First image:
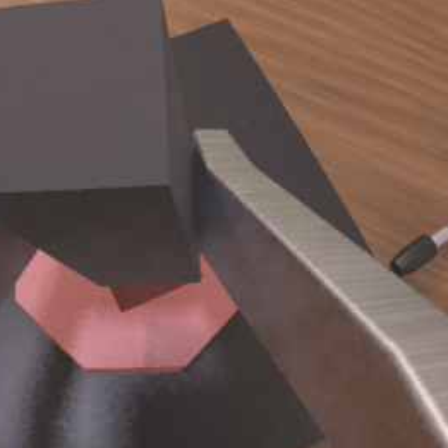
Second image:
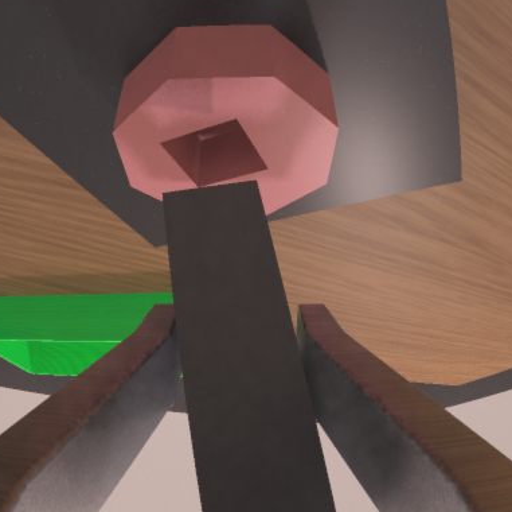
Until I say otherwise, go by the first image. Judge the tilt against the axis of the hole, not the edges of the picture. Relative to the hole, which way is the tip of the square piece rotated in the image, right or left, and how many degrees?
Right, 8.7 degrees
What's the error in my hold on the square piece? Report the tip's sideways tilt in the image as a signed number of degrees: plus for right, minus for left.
8.7°
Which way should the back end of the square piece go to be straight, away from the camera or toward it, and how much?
Away from the camera, 6.8 degrees.
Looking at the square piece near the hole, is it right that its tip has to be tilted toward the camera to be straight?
Yes
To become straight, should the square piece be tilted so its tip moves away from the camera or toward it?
It should be tilted so its tip moves toward the camera.
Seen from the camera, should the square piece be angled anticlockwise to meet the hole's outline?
Yes
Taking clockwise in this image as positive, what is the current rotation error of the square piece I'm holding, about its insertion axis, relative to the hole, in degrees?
+23.6°
